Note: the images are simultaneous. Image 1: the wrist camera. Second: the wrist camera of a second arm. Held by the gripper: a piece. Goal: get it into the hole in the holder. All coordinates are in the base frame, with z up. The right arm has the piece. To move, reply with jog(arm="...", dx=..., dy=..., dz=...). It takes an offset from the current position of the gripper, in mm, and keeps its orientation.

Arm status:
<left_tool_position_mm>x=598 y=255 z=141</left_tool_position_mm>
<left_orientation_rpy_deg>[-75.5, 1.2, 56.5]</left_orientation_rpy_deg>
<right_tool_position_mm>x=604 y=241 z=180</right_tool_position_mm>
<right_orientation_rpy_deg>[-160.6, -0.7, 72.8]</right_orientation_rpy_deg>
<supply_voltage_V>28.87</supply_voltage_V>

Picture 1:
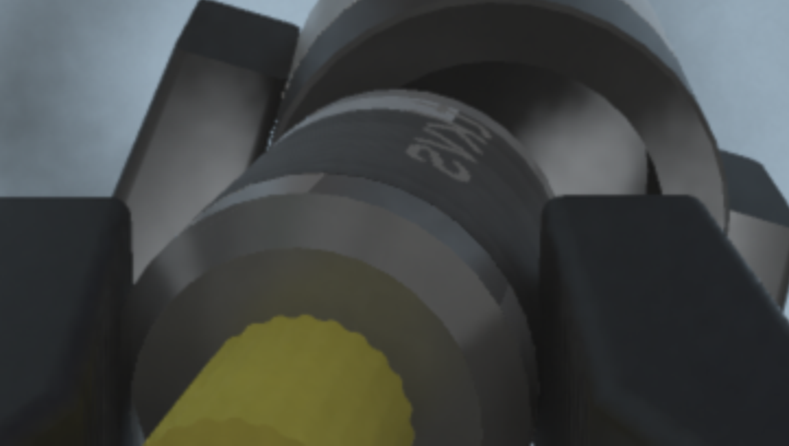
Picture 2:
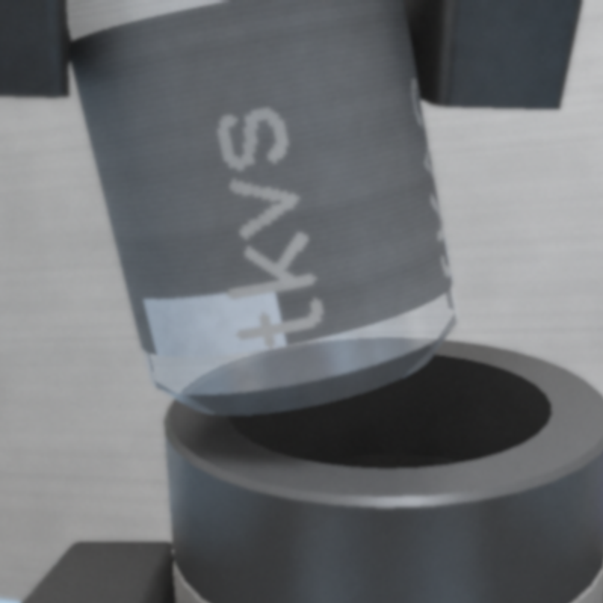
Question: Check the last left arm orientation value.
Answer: [-75.5, 1.2, 56.5]
